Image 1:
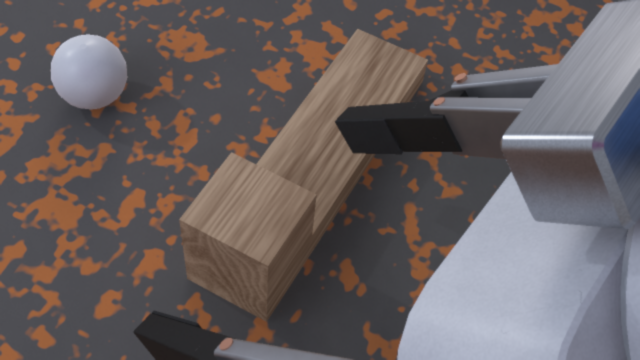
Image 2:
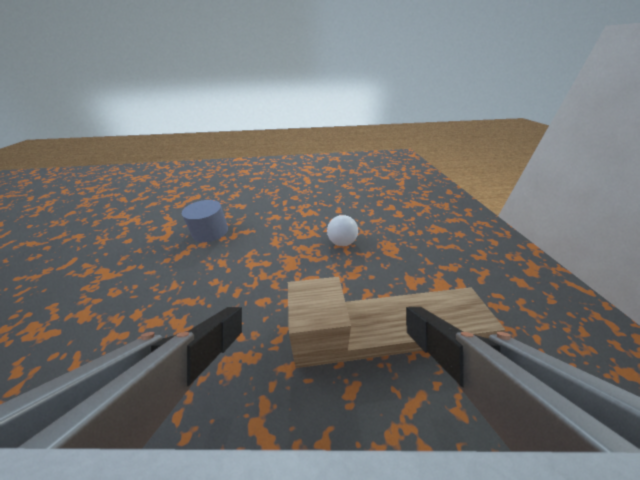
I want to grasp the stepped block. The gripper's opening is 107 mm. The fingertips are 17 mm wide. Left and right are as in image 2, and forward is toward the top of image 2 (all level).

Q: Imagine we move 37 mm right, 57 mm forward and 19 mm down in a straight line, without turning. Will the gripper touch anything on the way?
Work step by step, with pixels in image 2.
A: Path of the gripper's tip: [323, 319] to [364, 273]
Height above the table: 30 mm to 11 mm
After 31 mm, a finger hits the stepped block at [418, 306].
Answer: Yes.
